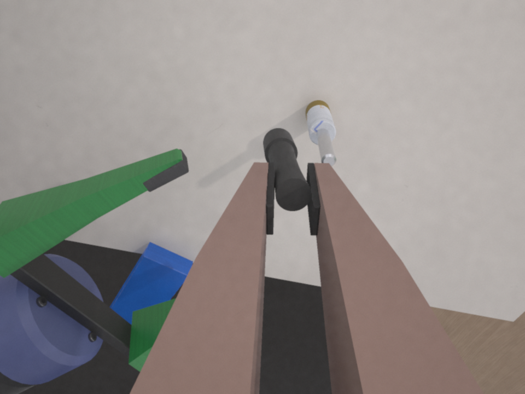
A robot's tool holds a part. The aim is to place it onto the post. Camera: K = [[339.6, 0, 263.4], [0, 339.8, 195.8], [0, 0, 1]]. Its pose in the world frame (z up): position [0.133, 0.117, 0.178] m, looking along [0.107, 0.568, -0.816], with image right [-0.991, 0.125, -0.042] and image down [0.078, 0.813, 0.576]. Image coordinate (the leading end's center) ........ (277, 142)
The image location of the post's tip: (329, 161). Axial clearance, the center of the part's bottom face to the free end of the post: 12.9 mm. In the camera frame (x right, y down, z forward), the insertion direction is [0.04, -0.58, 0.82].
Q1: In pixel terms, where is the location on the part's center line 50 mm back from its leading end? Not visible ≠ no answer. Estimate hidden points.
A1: (291, 188)
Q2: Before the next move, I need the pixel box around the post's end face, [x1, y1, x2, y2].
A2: [323, 156, 334, 166]
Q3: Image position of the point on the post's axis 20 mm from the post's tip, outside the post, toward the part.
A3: (334, 184)
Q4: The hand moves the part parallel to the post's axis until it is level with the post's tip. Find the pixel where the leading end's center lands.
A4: (278, 130)
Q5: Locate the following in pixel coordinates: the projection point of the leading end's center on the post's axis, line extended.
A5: (332, 175)
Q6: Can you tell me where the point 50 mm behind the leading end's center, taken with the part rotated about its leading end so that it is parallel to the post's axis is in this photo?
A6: (276, 215)
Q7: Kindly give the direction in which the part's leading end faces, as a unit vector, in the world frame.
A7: [0.11, 0.17, -0.98]
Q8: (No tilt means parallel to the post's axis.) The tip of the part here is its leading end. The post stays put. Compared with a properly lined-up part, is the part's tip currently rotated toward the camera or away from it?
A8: The tip is rotated 10° away from the camera.
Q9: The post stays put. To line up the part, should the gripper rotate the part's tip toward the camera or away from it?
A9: Rotate the tip 10° toward the camera.
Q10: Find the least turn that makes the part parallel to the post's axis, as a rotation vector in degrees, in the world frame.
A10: [-10, 6, 0]
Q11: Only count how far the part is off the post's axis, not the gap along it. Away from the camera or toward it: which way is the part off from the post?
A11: toward
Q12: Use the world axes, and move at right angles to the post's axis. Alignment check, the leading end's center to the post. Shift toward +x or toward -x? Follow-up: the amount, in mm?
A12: -x, 22.8 mm
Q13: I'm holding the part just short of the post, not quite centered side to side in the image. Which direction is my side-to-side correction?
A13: Rightward.
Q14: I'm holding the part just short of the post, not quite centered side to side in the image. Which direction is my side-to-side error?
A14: Leftward.
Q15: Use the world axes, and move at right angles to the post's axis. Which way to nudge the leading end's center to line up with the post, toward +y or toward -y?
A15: +y
